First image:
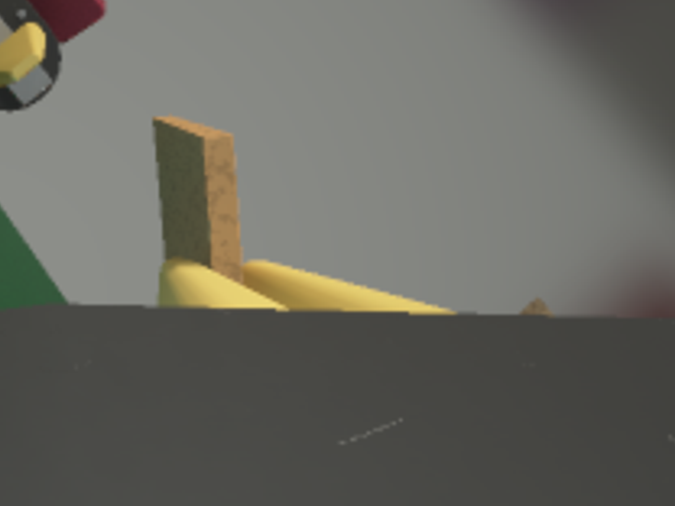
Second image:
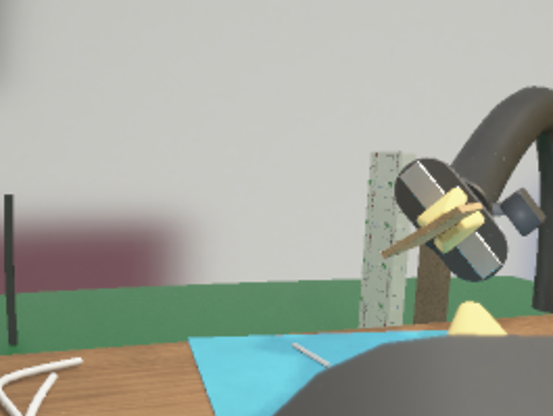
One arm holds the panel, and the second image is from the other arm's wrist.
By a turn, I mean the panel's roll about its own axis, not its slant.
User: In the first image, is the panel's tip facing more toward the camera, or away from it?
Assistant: Away

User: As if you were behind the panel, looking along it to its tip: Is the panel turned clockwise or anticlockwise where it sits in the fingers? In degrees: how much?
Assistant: 8° anticlockwise

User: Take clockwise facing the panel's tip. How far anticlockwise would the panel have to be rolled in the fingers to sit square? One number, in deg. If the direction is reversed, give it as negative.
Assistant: 8

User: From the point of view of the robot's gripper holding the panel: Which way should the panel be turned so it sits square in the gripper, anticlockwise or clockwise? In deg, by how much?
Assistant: 8° clockwise
